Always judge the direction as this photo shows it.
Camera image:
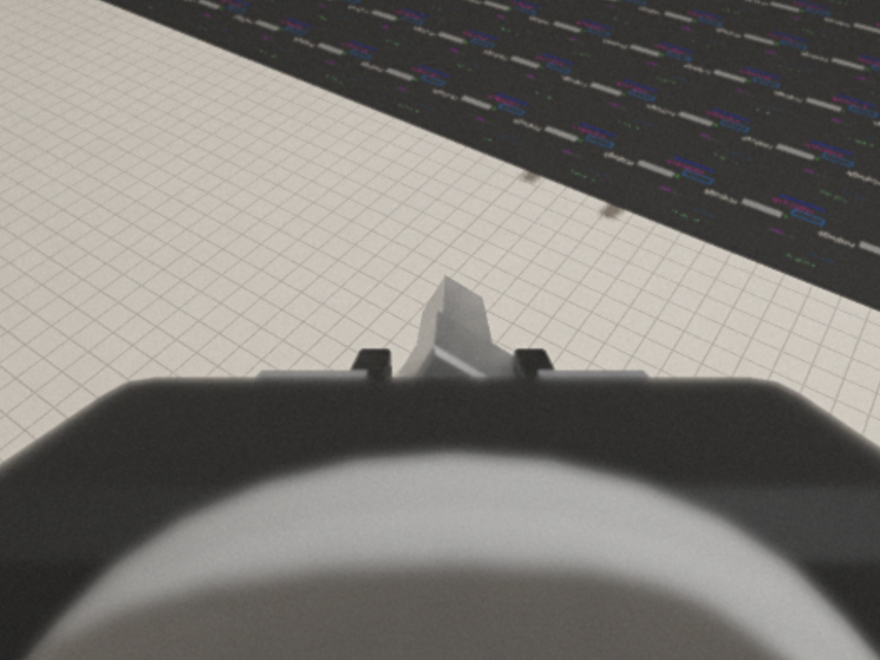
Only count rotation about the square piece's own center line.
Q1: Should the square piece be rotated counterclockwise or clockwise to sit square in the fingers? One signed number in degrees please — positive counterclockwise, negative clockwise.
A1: 31.5
